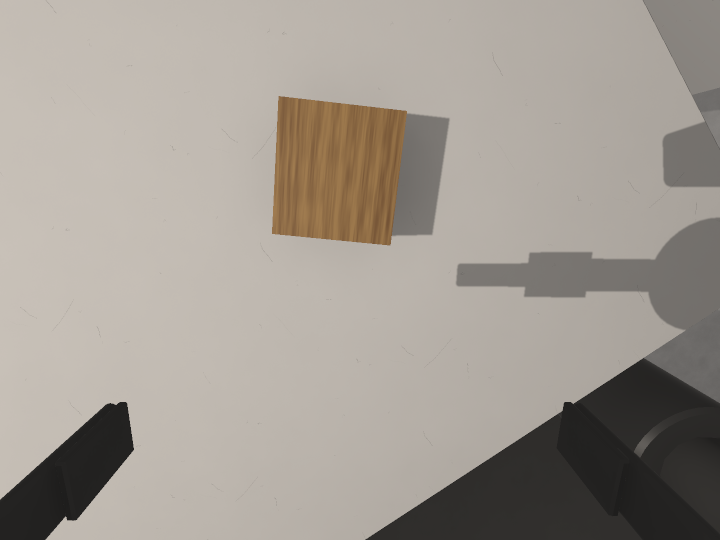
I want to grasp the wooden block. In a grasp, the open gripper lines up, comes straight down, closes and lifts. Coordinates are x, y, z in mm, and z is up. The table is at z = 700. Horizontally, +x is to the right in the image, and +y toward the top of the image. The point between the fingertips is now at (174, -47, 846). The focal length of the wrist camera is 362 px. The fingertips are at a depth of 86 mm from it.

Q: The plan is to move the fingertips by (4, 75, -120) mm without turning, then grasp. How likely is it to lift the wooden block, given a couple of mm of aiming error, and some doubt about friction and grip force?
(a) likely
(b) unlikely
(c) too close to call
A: a
